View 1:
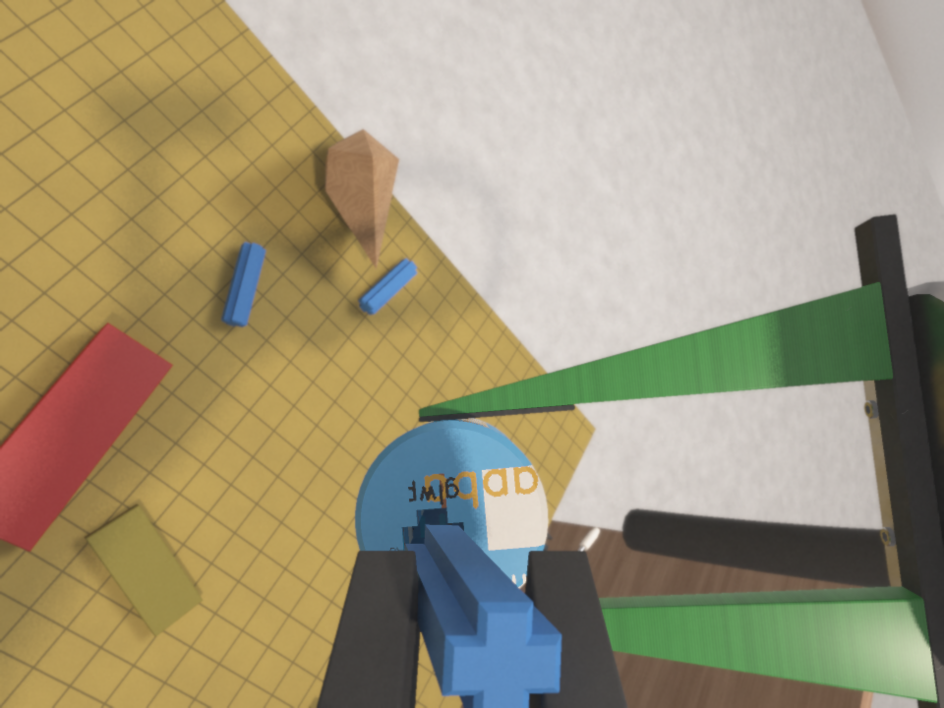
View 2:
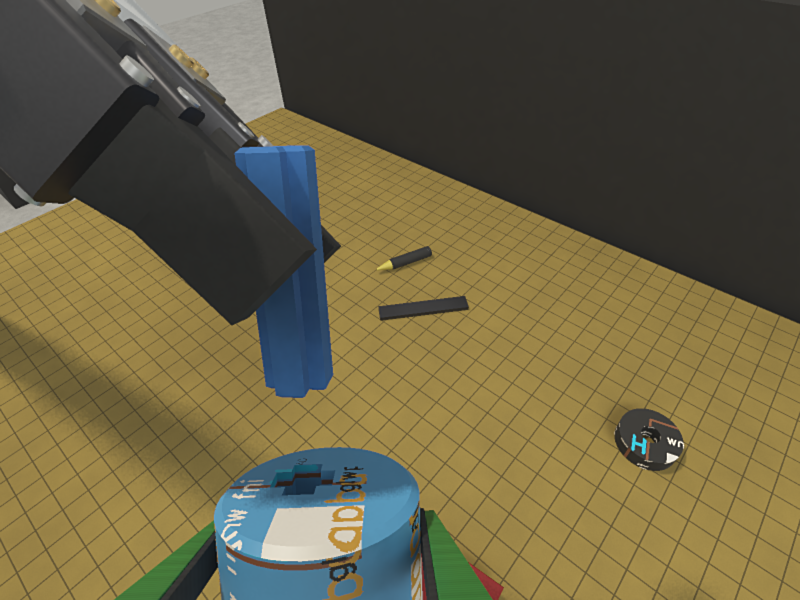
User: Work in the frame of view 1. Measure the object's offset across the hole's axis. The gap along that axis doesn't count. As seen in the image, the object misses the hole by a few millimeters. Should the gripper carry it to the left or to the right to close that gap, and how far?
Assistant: To the left, 2.6 mm

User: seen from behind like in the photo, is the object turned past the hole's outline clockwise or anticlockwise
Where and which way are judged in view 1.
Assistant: clockwise

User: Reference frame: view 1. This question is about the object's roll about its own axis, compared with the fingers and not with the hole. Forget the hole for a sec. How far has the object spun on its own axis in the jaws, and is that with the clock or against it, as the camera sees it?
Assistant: 3 degrees with the clock

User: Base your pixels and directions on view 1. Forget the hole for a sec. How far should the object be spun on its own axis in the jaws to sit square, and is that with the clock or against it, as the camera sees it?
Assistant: 3 degrees against the clock

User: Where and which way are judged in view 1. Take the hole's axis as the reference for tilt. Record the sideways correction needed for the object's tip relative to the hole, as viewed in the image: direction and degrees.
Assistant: Right, 11°

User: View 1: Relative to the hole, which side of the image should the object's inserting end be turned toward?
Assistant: Right

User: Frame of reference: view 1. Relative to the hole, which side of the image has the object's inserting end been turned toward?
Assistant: Left

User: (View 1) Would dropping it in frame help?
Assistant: Yes

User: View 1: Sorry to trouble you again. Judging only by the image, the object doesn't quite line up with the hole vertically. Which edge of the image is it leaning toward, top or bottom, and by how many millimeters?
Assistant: Top, 1.5 mm
